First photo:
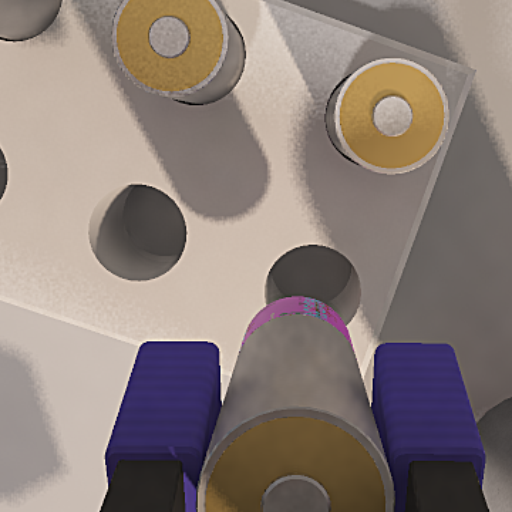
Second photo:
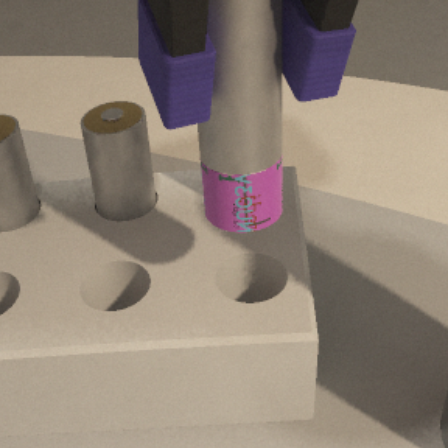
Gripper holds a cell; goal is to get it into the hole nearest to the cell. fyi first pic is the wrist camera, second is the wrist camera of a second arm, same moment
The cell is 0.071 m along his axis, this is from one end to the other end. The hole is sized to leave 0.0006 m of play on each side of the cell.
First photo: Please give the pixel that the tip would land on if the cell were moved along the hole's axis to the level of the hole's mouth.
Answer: (298, 312)
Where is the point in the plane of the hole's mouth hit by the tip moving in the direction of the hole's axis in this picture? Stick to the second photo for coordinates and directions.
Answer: (246, 290)
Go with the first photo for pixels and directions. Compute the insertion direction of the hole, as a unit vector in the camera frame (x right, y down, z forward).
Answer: [-0.01, -0.13, 0.99]
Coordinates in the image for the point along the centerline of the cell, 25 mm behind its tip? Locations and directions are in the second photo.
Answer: (240, 130)
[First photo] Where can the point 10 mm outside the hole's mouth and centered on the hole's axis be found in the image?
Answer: (313, 302)
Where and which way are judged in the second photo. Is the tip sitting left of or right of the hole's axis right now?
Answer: left
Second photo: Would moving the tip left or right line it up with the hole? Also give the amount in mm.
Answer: 1.6 mm right
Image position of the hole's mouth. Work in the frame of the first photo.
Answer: (312, 292)
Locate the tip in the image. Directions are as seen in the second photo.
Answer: (243, 210)
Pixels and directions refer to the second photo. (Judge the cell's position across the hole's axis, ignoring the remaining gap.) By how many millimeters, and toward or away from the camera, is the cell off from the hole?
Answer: 5.7 mm toward the camera.
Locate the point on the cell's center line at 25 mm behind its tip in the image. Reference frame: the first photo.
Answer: (296, 386)
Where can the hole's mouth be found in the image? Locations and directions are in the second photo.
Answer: (251, 277)
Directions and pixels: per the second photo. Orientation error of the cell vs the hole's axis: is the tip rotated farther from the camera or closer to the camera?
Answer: closer
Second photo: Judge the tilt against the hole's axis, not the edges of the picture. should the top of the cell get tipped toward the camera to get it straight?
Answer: yes
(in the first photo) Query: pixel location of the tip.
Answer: (297, 350)
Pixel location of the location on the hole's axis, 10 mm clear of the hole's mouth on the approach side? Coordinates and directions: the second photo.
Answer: (250, 252)
